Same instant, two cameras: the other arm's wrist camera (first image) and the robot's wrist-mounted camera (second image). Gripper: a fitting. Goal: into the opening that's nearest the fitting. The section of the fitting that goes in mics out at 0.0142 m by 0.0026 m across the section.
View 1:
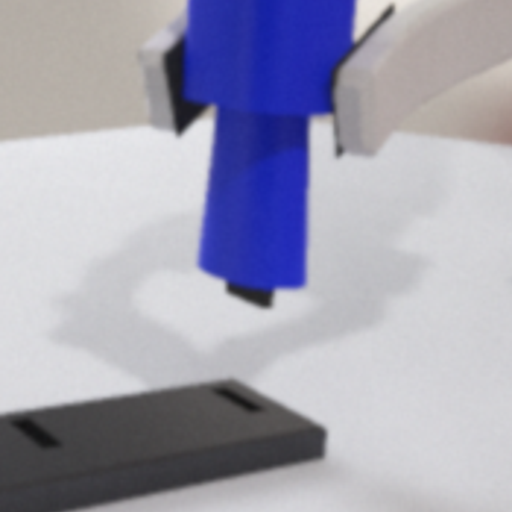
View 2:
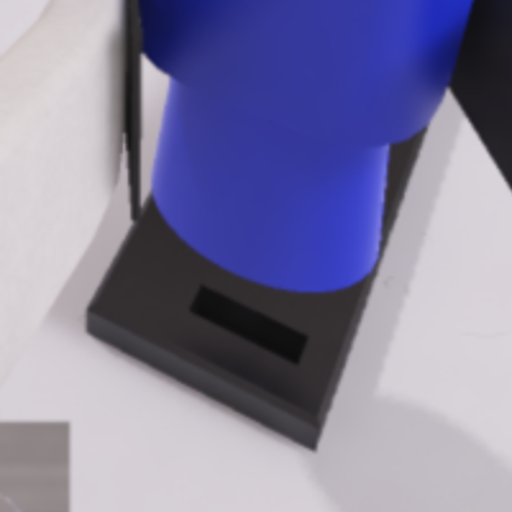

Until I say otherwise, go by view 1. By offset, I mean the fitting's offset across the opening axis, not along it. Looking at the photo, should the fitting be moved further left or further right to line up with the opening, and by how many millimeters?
Further left, 0.7 mm
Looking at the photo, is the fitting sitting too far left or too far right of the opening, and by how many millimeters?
Too far right, 0.7 mm
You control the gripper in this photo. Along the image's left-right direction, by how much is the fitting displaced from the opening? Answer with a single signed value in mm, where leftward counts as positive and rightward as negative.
-0.7 mm
